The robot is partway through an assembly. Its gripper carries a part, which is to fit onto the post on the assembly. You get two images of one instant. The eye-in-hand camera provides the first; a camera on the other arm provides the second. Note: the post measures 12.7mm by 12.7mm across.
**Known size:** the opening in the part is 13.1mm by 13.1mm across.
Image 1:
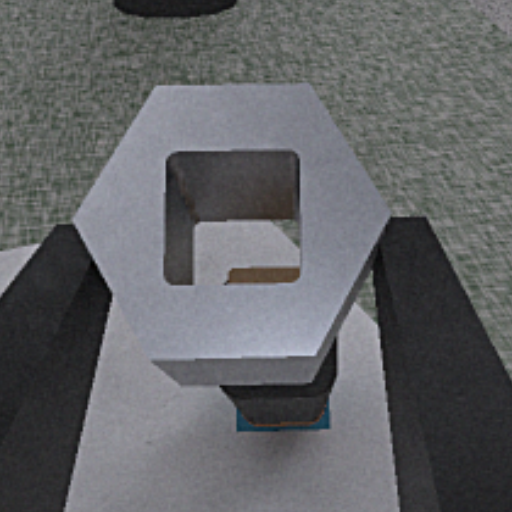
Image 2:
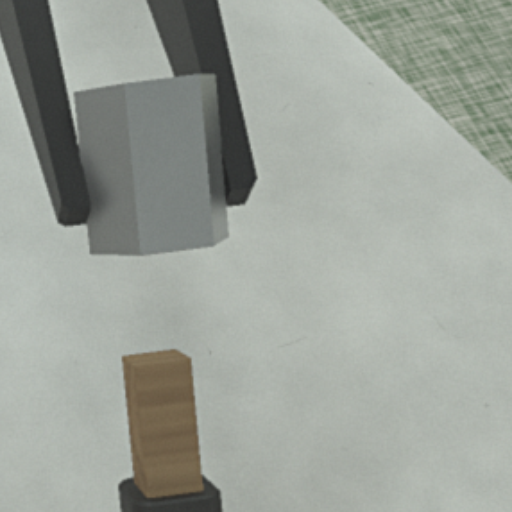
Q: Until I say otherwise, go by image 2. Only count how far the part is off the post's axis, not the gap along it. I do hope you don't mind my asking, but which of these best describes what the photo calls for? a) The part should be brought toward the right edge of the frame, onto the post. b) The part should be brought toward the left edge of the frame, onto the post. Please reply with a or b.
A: b

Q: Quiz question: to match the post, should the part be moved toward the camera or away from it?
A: Away from it

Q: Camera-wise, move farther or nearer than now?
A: Farther

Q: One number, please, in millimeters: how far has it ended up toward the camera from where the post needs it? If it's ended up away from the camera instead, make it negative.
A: +0.9 mm
